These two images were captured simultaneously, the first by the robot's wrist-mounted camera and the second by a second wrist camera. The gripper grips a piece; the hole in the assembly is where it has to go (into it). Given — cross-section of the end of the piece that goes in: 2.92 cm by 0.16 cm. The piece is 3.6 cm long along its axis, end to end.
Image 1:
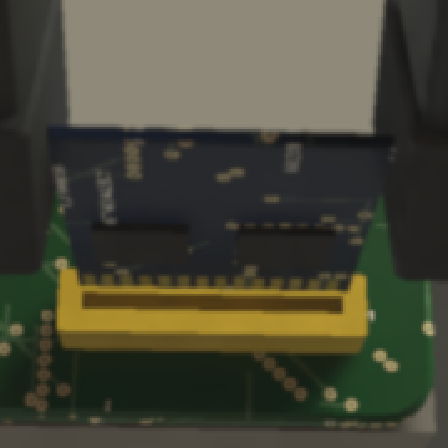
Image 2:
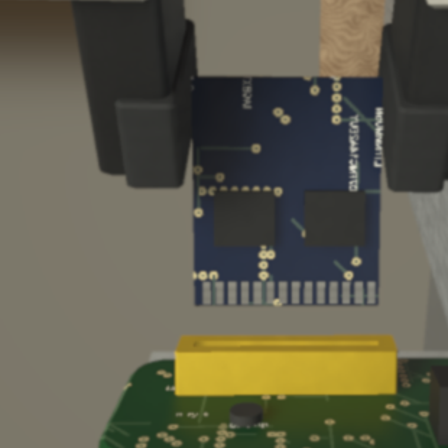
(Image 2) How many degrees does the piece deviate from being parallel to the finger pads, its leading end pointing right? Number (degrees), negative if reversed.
1
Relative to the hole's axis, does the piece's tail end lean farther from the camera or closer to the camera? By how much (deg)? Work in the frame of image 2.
0 degrees
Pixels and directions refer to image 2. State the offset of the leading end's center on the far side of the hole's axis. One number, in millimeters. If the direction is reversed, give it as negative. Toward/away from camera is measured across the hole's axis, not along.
0.0
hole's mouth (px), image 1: (213, 302)
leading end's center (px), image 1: (214, 282)
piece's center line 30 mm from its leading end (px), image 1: (220, 167)
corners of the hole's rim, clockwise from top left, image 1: (82, 291), (343, 296), (343, 313), (81, 308)
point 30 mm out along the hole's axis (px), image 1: (218, 196)
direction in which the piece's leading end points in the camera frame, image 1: [-0.05, 0.39, 0.92]
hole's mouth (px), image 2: (287, 343)
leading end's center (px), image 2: (286, 304)
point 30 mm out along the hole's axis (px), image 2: (287, 158)
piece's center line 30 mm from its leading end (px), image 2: (287, 116)
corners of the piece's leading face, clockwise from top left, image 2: (195, 303), (377, 302), (378, 305), (194, 306)
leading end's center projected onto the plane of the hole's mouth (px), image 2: (286, 343)
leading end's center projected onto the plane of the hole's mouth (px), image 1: (213, 302)
